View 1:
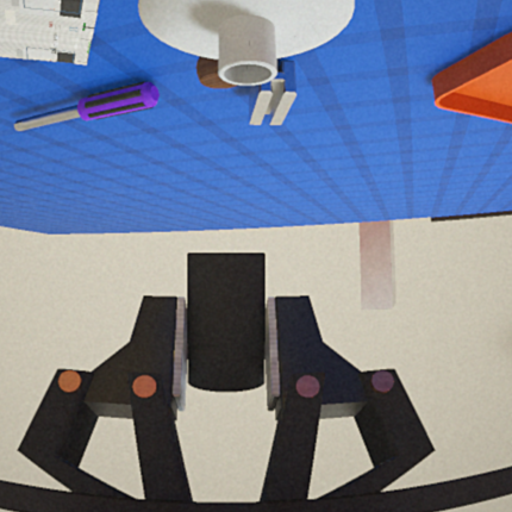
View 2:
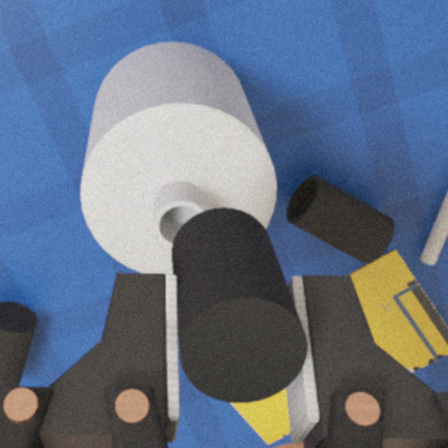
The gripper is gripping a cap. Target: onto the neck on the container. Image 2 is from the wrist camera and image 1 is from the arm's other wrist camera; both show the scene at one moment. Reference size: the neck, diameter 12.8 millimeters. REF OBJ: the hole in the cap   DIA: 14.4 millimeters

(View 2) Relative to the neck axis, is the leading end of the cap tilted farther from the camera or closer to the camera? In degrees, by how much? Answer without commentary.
3° farther
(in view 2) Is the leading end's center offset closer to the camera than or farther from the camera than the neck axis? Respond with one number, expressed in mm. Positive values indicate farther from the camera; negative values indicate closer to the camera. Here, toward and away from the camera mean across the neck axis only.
-14.0
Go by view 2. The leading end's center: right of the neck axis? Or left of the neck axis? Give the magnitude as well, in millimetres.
7.2 mm right
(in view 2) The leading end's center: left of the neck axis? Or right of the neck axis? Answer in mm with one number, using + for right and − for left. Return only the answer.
+7.2
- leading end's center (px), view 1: (226,252)
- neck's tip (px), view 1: (247,74)
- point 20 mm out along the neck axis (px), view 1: (249,163)
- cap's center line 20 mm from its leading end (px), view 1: (226,338)
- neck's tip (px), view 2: (181,225)
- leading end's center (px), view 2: (221,252)
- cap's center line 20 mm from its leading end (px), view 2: (234,312)
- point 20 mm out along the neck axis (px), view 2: (186,271)
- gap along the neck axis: 37.1 mm
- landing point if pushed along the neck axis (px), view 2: (204,167)
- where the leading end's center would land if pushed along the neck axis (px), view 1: (226,99)
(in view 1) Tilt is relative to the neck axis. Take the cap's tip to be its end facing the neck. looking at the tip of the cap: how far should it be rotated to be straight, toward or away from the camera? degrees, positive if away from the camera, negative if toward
+3°
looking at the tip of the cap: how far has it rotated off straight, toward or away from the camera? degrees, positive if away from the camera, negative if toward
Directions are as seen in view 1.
-3°
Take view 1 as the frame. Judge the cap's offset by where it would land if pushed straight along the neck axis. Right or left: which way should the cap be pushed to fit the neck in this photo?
It should be pushed to the right.
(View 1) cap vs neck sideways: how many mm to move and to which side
5.0 mm, right
